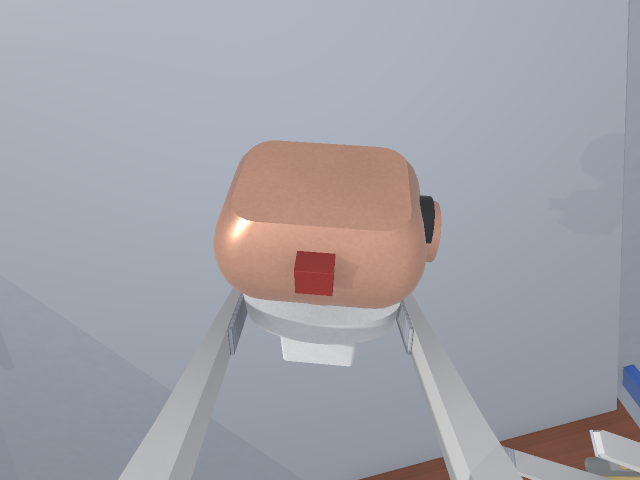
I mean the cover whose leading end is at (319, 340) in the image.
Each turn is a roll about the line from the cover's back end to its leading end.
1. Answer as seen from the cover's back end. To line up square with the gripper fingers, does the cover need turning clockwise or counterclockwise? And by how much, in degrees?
5° counterclockwise

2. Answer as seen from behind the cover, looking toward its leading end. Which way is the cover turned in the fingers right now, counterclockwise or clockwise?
clockwise

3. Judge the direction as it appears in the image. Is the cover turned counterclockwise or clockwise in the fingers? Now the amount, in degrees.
5° clockwise

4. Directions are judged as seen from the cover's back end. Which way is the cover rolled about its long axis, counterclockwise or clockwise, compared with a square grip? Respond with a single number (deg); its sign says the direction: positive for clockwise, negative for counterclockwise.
5
